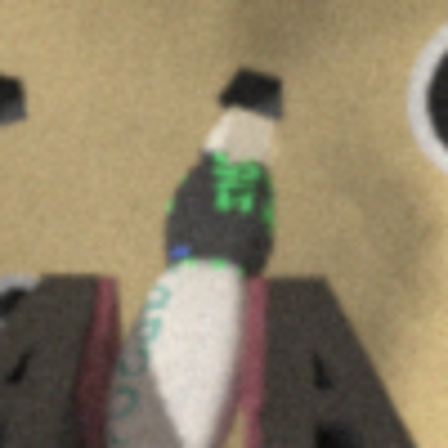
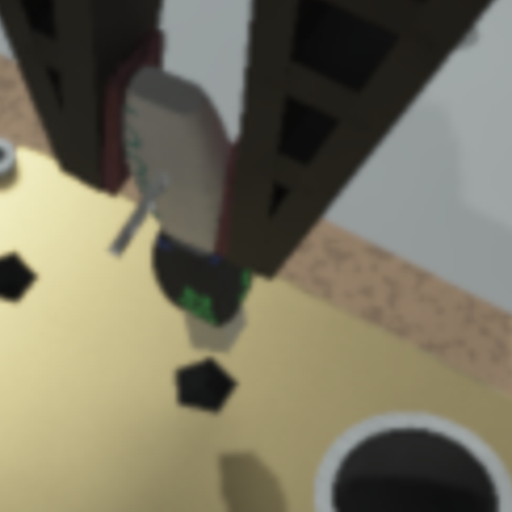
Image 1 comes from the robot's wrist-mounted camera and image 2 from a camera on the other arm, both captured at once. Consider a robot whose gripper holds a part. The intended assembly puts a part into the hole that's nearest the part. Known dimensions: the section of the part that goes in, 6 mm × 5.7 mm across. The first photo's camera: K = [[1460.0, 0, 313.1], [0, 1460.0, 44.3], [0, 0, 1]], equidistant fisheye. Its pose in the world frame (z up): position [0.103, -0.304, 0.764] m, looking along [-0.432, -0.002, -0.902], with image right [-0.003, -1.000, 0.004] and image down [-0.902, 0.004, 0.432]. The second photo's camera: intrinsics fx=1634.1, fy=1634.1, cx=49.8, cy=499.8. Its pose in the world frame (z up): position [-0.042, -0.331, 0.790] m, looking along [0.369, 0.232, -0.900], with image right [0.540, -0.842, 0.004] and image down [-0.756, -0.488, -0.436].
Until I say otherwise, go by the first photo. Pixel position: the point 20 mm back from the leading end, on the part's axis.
(203, 290)
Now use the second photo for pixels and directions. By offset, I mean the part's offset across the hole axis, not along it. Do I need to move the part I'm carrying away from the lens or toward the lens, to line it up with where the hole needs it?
I need to move it toward the lens.
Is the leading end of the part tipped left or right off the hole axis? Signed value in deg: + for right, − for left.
10.2
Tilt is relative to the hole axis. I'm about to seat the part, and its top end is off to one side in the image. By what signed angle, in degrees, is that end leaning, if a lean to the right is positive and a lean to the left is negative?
-10.2°
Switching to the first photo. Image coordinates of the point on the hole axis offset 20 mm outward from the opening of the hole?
(245, 212)
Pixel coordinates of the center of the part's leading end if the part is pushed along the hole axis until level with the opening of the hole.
(249, 87)
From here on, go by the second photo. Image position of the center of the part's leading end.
(215, 329)
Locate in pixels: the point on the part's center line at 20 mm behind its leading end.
(193, 222)
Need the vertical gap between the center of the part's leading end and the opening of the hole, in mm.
9.0
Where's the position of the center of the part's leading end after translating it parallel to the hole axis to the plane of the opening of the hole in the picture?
(207, 375)
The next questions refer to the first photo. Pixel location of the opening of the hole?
(253, 99)
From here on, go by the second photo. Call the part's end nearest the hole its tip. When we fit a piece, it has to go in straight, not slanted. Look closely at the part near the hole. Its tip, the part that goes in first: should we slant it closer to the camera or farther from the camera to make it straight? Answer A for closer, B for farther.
A
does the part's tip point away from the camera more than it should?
yes
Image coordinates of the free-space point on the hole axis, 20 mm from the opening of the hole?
(223, 278)
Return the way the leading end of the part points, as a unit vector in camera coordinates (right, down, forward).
[0.19, 0.38, 0.91]
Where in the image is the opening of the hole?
(203, 385)
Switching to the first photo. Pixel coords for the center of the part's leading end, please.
(246, 134)
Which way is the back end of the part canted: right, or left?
It's canted left.
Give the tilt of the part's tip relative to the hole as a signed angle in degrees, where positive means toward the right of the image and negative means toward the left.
+6.8°
